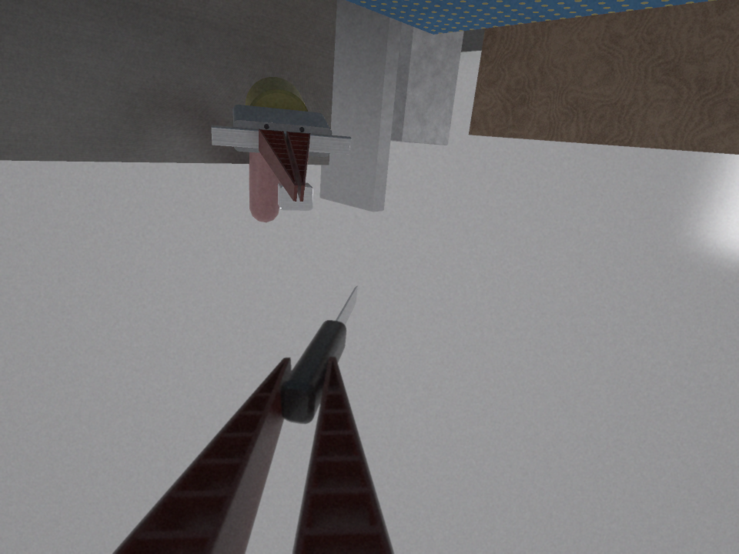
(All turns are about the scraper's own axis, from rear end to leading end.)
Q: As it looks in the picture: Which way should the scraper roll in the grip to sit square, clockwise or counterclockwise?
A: counterclockwise
